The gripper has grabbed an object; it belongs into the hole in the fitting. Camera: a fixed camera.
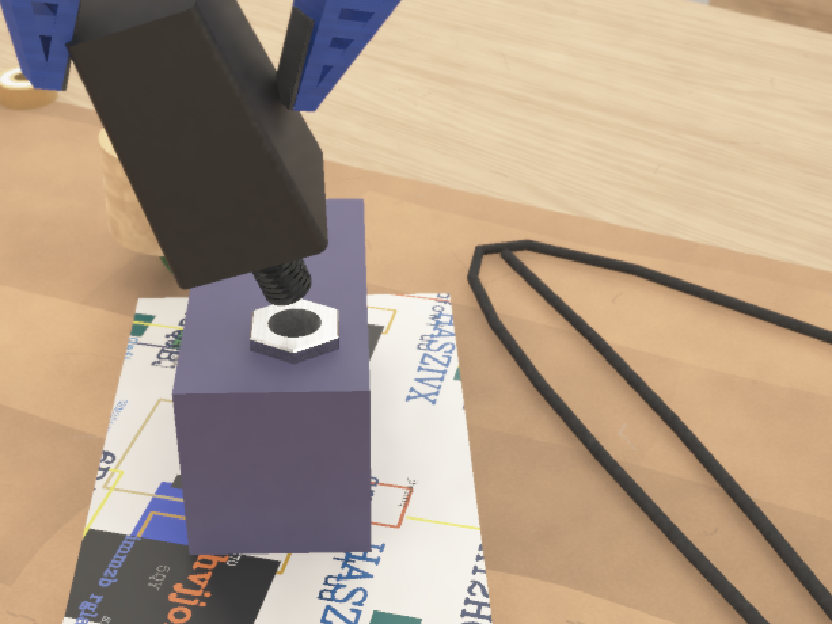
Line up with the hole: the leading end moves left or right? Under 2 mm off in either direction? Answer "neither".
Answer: neither
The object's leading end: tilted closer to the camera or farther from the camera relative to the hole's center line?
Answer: Farther
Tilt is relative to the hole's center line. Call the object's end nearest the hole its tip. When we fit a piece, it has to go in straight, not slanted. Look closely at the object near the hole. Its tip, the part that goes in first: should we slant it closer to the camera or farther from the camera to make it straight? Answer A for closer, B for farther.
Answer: A
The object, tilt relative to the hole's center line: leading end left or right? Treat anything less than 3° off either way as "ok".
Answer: Right
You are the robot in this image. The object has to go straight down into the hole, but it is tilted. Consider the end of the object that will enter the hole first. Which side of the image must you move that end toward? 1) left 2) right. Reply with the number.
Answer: 1
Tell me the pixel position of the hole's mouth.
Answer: (294, 322)
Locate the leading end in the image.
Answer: (288, 287)
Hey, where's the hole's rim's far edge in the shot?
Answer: (293, 308)
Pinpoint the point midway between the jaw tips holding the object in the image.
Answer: (174, 92)
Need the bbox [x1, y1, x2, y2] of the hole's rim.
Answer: [267, 308, 321, 337]
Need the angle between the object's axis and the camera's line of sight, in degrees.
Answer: 47
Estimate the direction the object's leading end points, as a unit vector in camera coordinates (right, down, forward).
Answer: [0.30, 0.62, 0.72]
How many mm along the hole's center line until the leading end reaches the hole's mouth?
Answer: 7.8 mm
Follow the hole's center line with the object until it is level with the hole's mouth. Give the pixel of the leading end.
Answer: (290, 321)
